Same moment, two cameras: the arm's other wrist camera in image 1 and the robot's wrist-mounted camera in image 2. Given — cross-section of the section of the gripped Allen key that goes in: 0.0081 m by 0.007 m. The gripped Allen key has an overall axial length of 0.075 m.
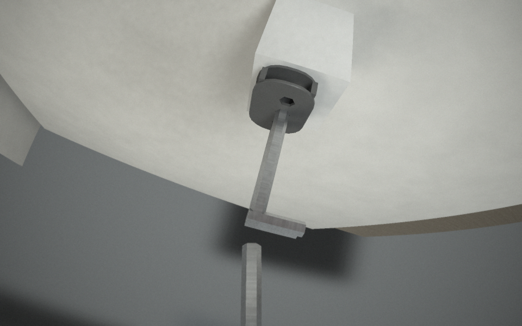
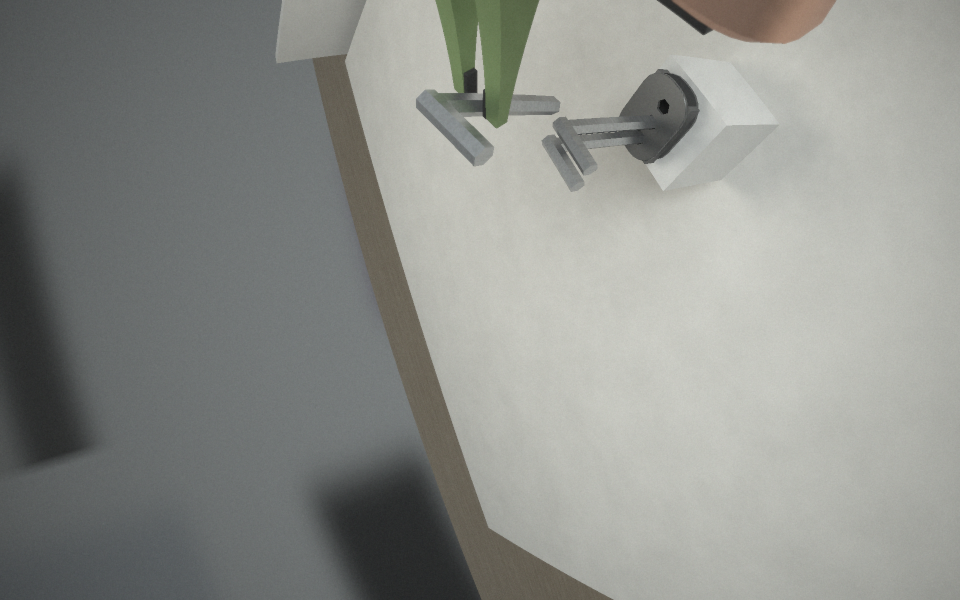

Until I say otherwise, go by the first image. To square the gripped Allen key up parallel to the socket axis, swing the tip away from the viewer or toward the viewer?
Toward

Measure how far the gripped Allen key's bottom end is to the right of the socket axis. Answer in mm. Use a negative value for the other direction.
0.5

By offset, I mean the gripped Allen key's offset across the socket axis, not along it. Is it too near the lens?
Yes

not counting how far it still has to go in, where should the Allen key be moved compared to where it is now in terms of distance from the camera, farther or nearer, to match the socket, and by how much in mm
farther, 3.8 mm
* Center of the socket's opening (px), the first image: (287, 101)
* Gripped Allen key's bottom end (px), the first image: (251, 245)
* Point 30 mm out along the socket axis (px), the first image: (274, 151)
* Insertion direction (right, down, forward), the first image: [0.24, -0.90, 0.35]
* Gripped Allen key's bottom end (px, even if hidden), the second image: (553, 105)
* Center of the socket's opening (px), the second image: (663, 106)
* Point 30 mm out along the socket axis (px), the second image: (624, 107)
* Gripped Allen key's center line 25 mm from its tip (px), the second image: (519, 104)
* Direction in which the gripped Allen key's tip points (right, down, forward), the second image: [0.63, -0.31, 0.71]
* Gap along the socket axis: 75.9 mm
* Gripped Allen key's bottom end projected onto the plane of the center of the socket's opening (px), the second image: (667, 102)
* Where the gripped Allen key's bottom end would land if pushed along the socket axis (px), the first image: (288, 98)
